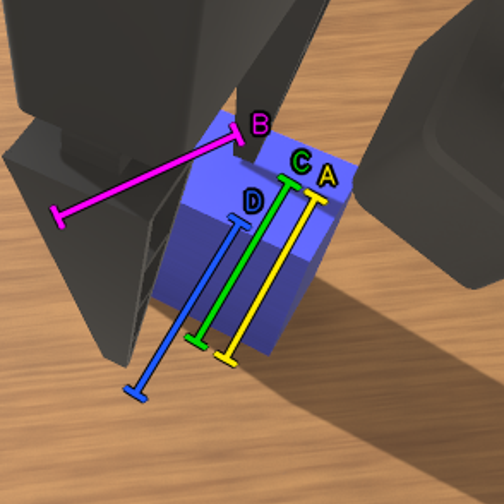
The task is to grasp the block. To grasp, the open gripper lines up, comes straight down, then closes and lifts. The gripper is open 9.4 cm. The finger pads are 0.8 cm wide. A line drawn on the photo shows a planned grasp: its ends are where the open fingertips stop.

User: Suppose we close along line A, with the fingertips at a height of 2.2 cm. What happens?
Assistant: It's held firmly, and lifts cleanly.
